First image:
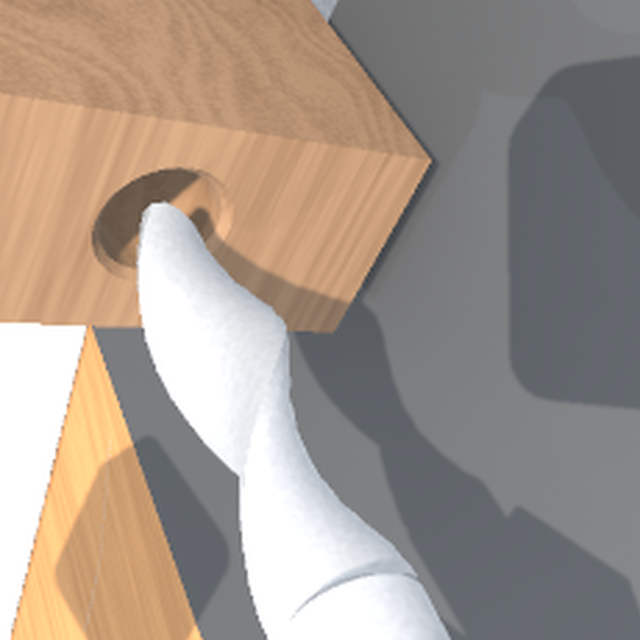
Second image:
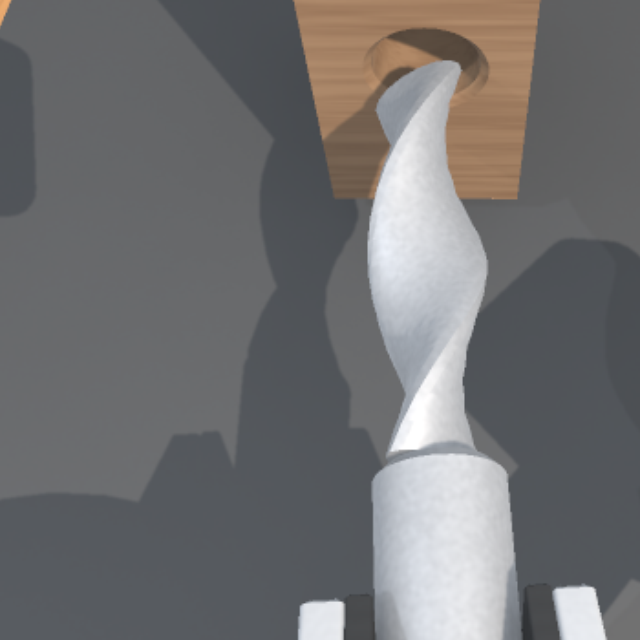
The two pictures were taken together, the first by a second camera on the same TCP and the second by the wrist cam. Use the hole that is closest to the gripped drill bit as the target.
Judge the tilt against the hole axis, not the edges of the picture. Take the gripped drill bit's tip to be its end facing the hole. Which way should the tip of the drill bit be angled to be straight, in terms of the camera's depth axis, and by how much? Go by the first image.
Toward the camera, 7°
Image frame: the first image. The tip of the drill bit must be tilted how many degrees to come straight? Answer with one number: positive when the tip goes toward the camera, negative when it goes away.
+7°
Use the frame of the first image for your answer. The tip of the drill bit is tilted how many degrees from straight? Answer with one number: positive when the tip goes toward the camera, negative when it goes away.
-7°
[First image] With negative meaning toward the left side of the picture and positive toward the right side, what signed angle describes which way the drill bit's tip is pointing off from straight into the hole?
+3°
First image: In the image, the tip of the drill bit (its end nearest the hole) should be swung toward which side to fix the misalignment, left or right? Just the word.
left
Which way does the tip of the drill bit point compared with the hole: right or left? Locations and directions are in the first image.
Right
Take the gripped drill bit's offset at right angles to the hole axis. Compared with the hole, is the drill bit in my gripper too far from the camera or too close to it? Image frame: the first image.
It's too far from the camera.
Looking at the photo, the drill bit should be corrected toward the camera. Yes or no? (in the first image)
Yes
